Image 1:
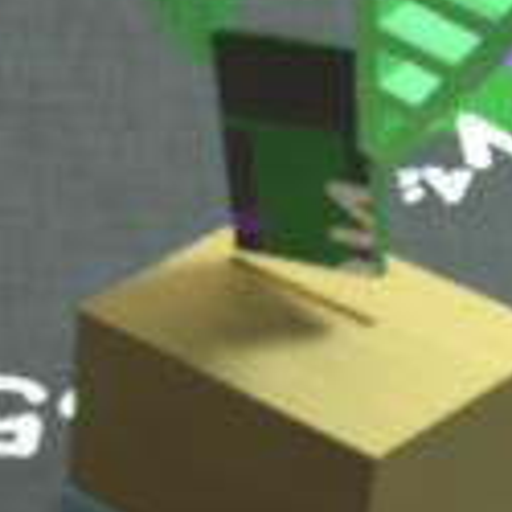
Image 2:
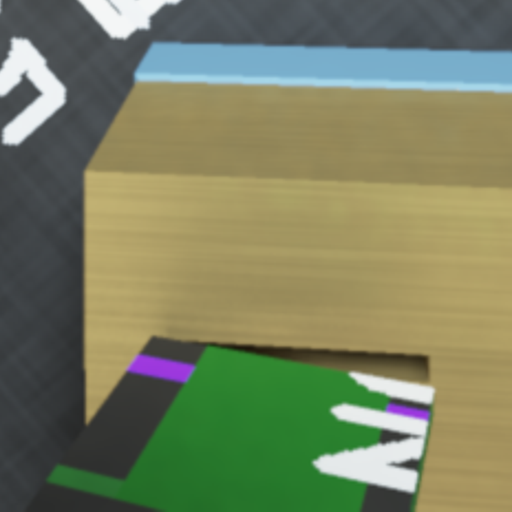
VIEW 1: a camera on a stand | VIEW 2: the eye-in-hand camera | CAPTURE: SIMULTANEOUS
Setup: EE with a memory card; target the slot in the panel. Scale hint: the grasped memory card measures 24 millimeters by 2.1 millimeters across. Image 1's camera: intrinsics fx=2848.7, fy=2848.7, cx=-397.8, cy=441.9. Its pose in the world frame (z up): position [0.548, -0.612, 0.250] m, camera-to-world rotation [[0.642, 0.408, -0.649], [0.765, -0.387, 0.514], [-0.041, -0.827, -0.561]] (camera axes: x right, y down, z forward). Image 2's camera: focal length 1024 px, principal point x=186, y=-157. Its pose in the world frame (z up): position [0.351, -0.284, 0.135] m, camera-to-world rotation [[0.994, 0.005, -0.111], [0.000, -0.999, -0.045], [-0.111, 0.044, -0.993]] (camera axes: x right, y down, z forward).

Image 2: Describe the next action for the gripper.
Swing the memory card's rear end 13° right, pivoting on its leading end. Move the memory card 1.2 mm away from the camera. Then slide it straight in.
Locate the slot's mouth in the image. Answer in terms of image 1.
x=300, y=290
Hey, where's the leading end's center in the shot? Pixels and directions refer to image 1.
x=309, y=262
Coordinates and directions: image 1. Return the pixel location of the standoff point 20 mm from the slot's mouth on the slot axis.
x=315, y=160
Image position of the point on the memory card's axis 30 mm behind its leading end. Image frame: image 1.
x=287, y=51
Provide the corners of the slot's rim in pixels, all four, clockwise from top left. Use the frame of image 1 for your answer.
x=224, y=260, x=235, y=254, x=379, y=321, x=368, y=328
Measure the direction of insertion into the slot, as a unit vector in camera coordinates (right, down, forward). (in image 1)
[0.04, 0.83, 0.56]
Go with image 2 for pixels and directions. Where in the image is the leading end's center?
x=286, y=371
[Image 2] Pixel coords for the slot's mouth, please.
x=286, y=360
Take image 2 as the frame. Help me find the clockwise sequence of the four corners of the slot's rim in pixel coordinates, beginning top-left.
x=148, y=338, x=429, y=355, x=428, y=382, x=148, y=365
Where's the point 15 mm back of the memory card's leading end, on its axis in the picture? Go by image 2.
x=234, y=486
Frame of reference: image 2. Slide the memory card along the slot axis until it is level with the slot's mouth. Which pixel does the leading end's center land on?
x=287, y=346
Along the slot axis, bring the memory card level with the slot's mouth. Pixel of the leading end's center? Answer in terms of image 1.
x=306, y=287
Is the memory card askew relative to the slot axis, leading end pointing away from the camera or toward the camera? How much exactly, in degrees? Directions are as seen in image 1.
toward, 7°
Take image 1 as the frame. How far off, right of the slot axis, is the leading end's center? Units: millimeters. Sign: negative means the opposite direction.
0.8
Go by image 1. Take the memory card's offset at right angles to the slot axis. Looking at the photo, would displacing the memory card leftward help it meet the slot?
Yes
